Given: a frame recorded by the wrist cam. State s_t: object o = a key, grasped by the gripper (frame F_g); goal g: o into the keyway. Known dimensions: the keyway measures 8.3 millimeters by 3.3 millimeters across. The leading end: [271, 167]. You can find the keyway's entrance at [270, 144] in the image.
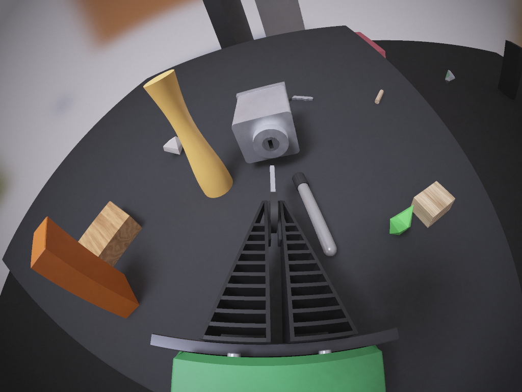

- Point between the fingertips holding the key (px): [273, 205]
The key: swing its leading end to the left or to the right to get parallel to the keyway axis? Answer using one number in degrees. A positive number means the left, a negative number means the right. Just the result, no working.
0
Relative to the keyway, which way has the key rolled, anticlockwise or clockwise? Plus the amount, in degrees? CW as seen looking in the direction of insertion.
Can't tell exactly from this view: somewhere between 28° clockwise and 2° anticlockwise. I'd look again from closer, or from another side.
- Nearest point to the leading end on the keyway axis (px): [271, 167]
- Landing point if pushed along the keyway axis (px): [270, 144]
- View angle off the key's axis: 39°
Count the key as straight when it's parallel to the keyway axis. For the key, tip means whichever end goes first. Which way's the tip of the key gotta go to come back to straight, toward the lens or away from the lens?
Toward
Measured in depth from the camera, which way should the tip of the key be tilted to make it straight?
Toward the camera
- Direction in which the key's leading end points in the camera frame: [0.01, -0.72, 0.69]
